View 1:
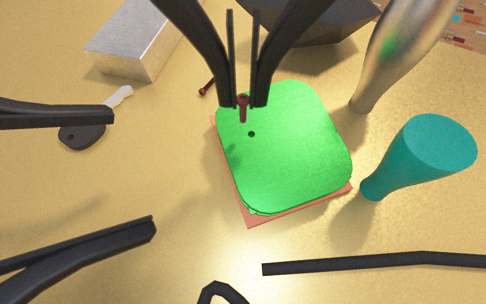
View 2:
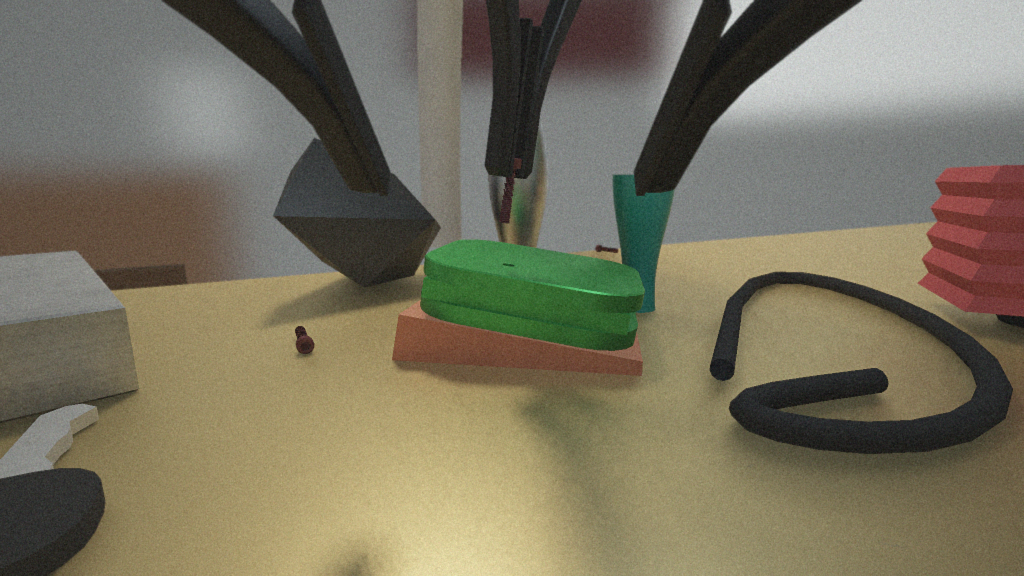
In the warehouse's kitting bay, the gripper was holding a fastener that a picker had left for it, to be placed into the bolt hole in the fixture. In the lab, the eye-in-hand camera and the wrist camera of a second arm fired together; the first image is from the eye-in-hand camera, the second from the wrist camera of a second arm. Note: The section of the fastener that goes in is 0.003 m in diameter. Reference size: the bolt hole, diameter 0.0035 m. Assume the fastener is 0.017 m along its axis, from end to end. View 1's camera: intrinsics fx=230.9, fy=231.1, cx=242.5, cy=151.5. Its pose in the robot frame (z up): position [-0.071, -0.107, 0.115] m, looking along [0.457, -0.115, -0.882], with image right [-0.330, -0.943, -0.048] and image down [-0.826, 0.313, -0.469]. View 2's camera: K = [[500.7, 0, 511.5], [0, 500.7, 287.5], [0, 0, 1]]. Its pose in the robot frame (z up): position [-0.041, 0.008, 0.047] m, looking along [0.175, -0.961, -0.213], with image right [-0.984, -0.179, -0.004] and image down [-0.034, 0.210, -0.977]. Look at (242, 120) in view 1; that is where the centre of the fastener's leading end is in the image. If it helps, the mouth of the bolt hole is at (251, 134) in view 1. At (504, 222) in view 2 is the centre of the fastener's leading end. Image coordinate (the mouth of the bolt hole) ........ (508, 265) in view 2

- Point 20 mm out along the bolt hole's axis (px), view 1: (253, 112)
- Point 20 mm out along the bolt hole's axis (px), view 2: (518, 191)
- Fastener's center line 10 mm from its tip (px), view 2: (509, 184)
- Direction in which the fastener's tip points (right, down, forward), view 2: [-0.14, 0.96, 0.24]
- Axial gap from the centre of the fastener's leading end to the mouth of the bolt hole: 11.7 mm
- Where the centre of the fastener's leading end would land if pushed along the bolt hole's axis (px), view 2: (498, 265)
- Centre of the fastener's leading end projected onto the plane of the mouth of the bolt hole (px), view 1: (242, 132)
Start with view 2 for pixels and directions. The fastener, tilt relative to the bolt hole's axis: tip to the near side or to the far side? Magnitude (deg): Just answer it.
0°
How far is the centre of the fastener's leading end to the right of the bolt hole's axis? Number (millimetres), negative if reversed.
-2.7
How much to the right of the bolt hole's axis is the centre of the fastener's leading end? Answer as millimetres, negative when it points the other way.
-2.7
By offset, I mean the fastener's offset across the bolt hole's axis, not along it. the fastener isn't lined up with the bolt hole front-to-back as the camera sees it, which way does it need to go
back, away from the camera
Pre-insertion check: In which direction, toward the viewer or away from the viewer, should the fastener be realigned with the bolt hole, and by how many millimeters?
Away from the viewer, 3.0 mm
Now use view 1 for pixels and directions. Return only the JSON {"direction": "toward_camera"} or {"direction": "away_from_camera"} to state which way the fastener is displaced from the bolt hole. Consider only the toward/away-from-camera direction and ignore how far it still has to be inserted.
{"direction": "away_from_camera"}
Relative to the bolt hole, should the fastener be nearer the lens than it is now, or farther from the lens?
Nearer
